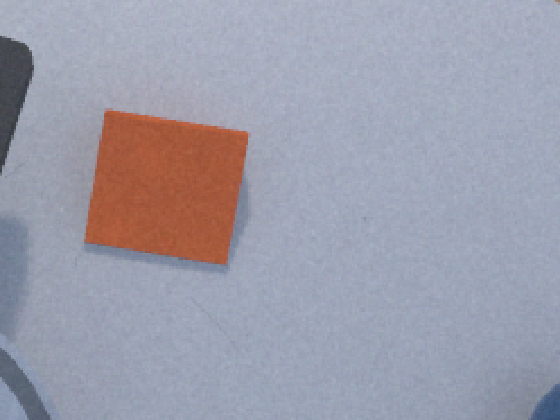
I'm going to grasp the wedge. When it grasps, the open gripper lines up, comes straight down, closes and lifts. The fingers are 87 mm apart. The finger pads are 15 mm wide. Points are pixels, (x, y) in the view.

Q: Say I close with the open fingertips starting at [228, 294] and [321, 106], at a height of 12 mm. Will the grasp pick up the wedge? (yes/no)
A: no
